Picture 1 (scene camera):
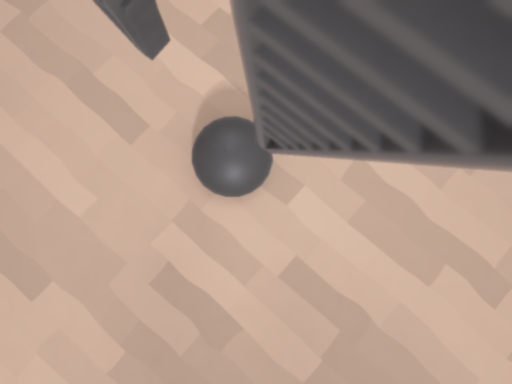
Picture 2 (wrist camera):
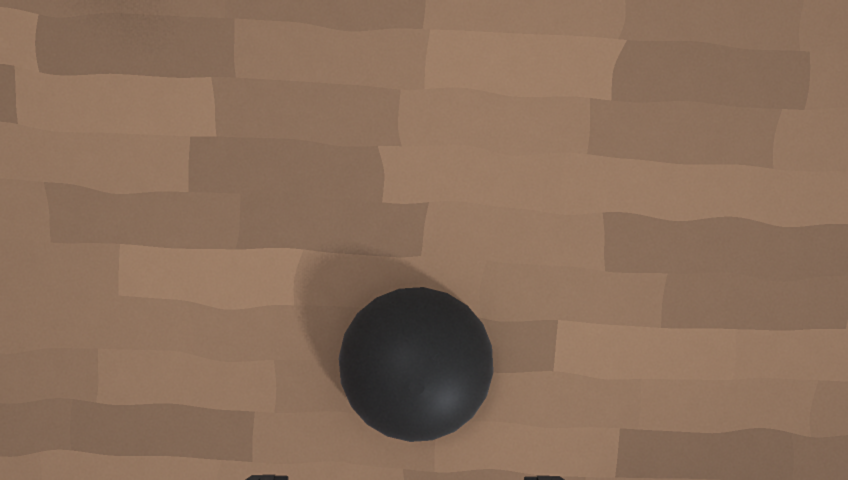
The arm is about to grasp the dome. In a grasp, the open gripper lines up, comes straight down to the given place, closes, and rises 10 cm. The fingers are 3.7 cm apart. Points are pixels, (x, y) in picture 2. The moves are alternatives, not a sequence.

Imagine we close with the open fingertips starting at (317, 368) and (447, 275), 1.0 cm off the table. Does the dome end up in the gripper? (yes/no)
no

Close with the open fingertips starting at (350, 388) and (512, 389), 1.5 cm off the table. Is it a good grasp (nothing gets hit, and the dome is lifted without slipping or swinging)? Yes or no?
No

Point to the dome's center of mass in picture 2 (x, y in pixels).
(416, 371)
